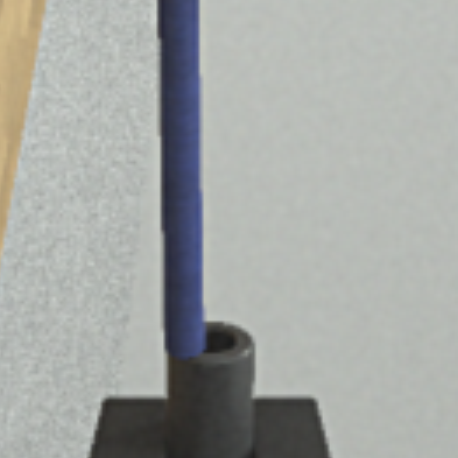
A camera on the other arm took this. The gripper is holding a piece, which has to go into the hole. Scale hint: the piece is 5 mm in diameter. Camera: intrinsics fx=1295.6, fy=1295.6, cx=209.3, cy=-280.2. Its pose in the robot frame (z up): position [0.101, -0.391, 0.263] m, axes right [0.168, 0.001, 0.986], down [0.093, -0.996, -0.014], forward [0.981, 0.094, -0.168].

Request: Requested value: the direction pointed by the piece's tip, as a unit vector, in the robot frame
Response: [0.18, -0.98, -0.01]
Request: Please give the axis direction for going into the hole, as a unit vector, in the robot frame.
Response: [0.08, -1.00, -0.01]
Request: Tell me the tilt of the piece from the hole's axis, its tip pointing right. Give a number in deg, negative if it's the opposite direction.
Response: 1
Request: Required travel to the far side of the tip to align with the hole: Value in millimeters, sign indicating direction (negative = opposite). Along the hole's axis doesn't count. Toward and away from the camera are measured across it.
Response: 2.5
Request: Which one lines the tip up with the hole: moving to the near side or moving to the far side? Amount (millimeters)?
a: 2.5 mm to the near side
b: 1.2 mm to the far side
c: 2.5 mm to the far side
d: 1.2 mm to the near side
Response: c
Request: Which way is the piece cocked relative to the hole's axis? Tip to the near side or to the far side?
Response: far side
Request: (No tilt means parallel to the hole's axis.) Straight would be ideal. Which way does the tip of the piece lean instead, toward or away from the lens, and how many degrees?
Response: Away from the lens, 5°
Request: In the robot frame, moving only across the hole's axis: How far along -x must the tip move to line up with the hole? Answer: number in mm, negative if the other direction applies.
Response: -3.0
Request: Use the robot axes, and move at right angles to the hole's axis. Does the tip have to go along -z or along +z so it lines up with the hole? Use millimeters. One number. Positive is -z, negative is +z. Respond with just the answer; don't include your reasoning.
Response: -2.7
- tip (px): [184, 346]
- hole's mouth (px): [209, 339]
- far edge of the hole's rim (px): [209, 328]
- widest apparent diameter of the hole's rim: 52 px
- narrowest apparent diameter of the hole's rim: 24 px
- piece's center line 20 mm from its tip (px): [181, 189]
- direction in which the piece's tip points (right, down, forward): [0.01, 1.00, 0.08]
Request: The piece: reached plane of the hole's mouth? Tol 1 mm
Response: yes
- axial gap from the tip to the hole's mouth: 0.4 mm
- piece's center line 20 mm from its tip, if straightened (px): [184, 183]
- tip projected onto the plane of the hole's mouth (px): [184, 349]
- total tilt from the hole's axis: 5°
